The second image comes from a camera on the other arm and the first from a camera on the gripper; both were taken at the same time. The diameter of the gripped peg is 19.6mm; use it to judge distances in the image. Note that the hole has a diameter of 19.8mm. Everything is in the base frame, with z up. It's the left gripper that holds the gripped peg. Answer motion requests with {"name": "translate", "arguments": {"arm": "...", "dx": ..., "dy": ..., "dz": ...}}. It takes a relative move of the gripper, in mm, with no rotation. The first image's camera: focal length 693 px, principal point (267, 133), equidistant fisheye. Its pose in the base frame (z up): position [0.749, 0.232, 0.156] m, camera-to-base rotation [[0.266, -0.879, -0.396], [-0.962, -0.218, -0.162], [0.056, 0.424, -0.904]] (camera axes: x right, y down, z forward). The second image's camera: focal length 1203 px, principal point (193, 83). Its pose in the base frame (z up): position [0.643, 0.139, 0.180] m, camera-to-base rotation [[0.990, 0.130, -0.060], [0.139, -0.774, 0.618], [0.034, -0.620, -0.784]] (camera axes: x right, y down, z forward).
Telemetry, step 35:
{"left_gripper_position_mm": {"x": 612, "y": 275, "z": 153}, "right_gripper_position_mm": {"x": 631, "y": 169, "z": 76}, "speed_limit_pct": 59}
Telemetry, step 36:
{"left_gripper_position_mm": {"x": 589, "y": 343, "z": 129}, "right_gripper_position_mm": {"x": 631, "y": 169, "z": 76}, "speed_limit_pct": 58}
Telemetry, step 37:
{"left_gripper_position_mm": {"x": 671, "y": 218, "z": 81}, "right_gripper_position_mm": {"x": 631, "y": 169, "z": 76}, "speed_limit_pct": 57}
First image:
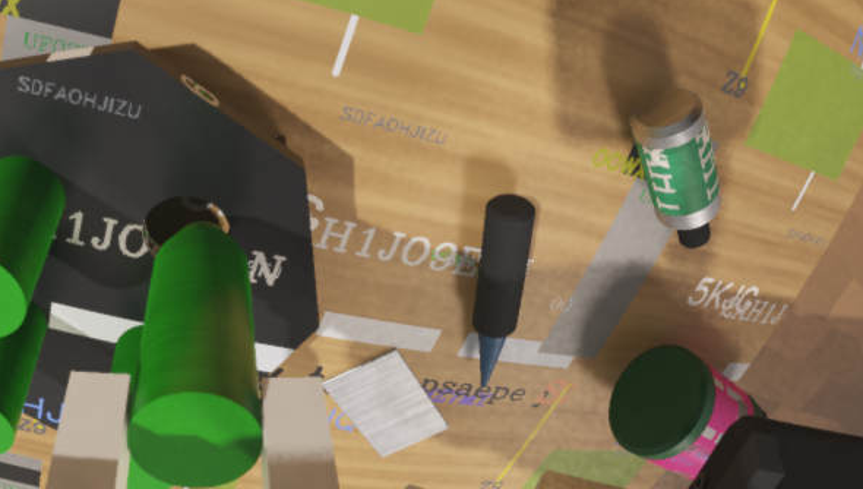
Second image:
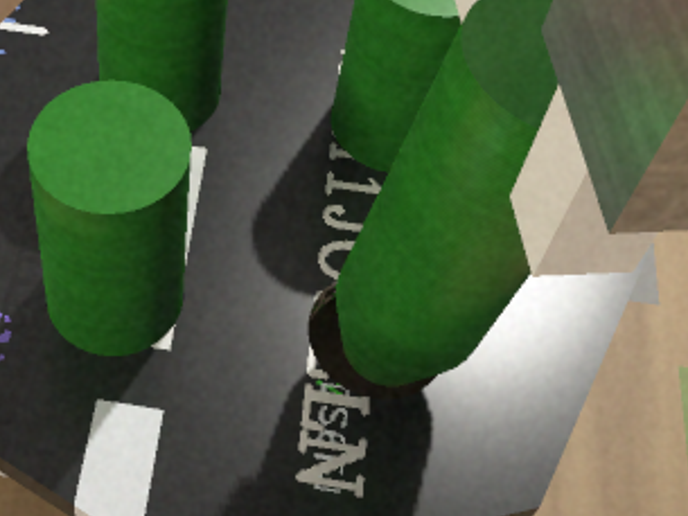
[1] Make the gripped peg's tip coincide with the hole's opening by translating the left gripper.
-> {"name": "translate", "arguments": {"arm": "left", "dx": -1, "dy": 4, "dz": -4}}
